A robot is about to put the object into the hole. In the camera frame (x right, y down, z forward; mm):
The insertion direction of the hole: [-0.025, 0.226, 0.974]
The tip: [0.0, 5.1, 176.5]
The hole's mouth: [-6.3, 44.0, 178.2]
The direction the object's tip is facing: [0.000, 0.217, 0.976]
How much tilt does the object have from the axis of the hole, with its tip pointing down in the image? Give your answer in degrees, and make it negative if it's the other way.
-1
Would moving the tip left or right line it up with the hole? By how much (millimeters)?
left, 6.0 mm
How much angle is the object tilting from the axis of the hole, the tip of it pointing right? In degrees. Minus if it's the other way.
1
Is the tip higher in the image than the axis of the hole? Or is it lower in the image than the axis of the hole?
higher
